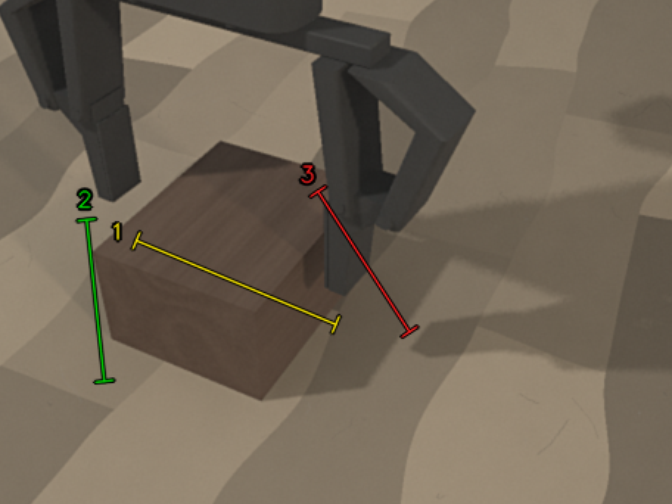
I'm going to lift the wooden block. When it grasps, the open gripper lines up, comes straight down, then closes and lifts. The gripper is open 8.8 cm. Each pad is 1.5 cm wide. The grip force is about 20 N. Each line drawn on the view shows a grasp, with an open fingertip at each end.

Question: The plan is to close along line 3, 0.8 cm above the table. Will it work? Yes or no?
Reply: No
